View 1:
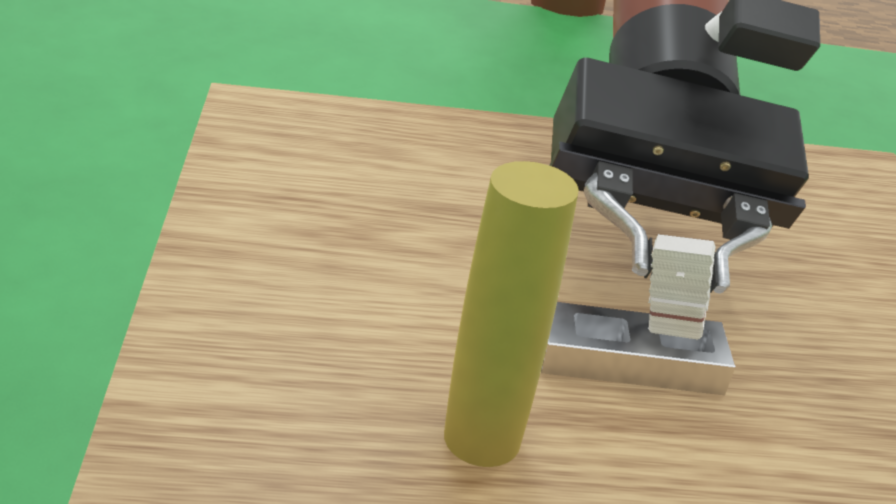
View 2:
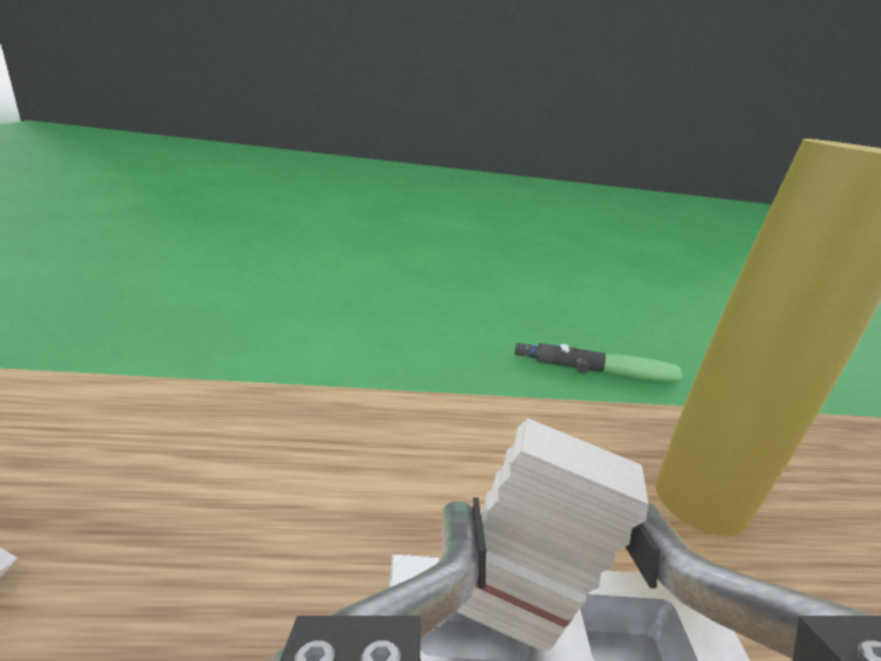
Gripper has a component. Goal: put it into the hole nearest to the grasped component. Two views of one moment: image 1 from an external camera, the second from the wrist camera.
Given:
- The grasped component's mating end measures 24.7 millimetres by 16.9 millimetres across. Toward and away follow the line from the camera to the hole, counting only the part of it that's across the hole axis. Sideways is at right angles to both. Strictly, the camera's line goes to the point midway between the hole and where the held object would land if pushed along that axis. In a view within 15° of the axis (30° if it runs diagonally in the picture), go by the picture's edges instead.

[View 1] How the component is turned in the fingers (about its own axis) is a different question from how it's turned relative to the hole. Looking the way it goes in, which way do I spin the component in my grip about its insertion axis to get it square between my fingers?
Counterclockwise
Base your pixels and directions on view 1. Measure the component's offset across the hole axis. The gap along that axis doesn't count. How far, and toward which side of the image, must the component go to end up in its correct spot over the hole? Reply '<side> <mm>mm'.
right 6mm
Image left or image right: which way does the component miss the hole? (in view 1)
Image left
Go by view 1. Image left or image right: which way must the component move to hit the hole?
Image right
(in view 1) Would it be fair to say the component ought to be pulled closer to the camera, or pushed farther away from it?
pushed
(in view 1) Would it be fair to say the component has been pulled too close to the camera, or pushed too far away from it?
pulled
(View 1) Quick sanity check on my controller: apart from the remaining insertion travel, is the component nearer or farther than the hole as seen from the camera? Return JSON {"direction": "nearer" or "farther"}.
{"direction": "nearer"}
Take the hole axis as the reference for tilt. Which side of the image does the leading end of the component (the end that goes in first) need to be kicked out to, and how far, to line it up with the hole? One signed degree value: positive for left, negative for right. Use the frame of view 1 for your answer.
10°
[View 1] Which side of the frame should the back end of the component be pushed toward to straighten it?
Right
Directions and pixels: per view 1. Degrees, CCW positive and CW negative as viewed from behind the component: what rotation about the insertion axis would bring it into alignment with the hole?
15°
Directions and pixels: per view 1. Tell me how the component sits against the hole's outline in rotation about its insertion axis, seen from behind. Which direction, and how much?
Clockwise, 15 degrees
